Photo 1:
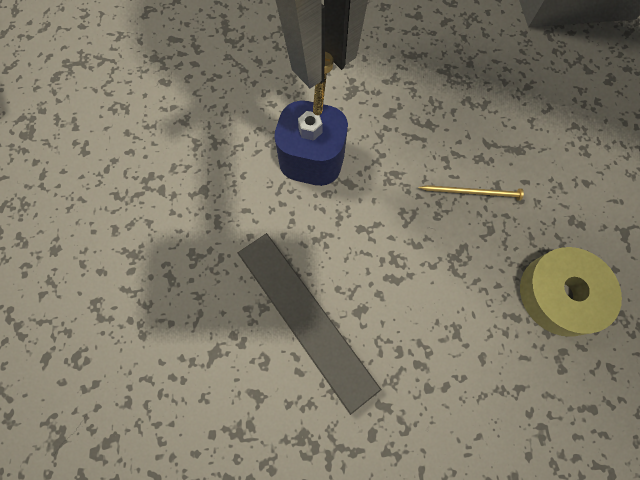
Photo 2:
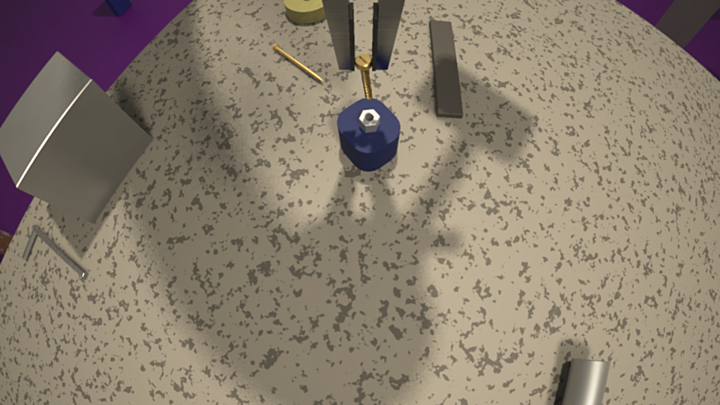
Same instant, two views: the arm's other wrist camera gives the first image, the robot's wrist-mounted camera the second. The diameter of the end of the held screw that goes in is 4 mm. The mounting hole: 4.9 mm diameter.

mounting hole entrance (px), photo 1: [310, 120]
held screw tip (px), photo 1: [317, 111]
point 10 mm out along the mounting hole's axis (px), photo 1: [309, 106]
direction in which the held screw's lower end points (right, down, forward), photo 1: [-0.07, 0.37, 0.93]
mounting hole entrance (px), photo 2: [369, 117]
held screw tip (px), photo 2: [369, 96]
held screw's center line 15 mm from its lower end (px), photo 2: [366, 78]
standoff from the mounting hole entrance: 11.6 mm
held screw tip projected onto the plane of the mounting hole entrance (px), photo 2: [369, 109]
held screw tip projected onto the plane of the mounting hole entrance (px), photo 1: [317, 128]

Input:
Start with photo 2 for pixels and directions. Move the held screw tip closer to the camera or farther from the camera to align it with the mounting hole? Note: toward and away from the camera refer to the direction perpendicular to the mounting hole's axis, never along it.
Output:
closer

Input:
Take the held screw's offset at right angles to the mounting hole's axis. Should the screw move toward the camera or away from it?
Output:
toward

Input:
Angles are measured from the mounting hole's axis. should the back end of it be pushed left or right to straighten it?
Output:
right

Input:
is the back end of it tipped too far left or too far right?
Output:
left
